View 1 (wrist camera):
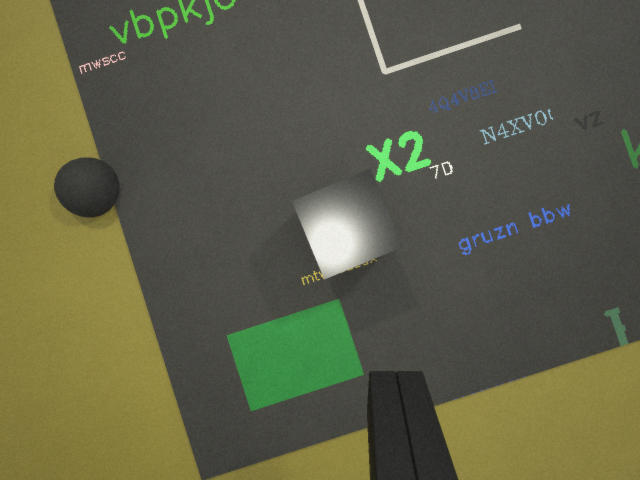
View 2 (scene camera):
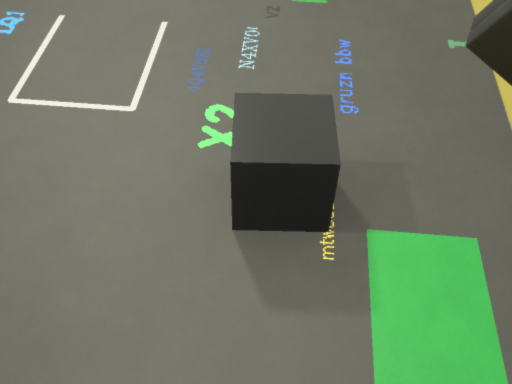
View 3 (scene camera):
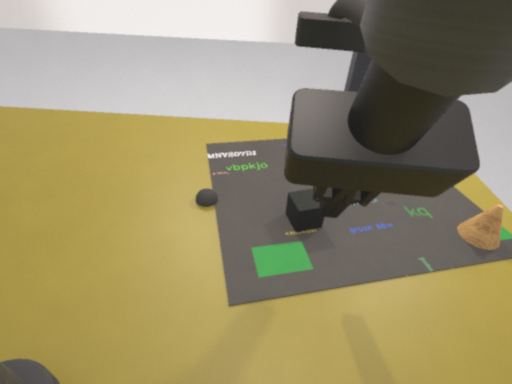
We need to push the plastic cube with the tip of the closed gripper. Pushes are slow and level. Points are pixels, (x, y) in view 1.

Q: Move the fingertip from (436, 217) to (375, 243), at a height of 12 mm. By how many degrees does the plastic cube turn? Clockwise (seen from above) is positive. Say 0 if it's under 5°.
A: 30
